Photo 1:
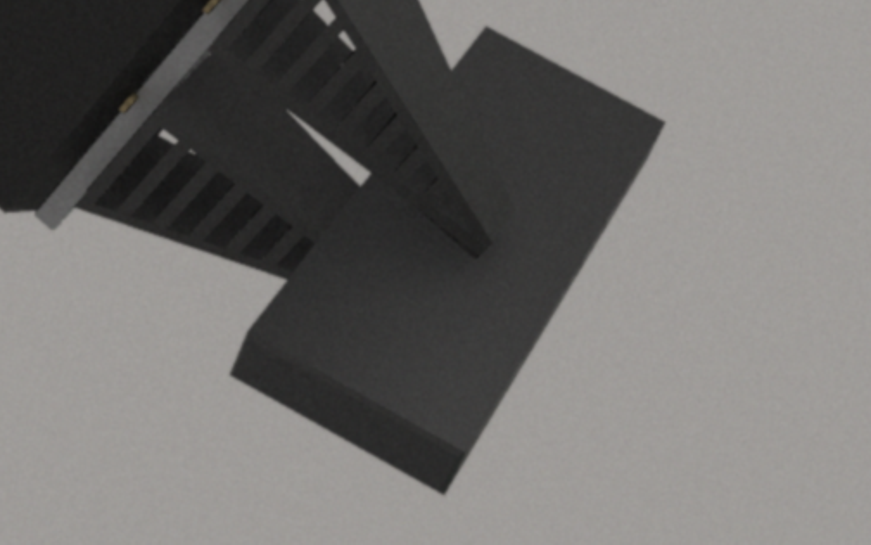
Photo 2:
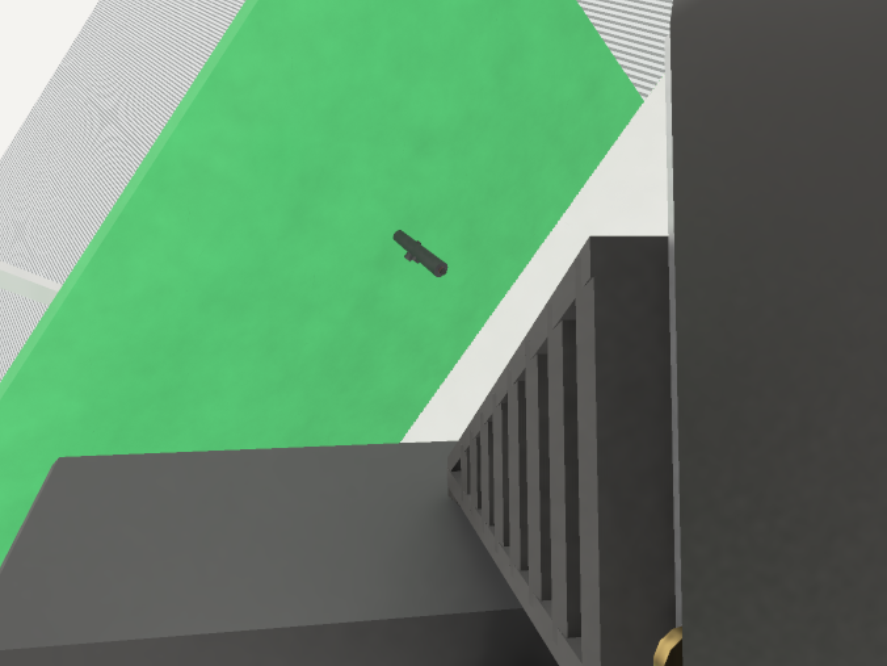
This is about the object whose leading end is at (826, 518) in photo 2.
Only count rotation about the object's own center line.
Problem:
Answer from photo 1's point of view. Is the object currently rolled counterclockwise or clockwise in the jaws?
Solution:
Counterclockwise
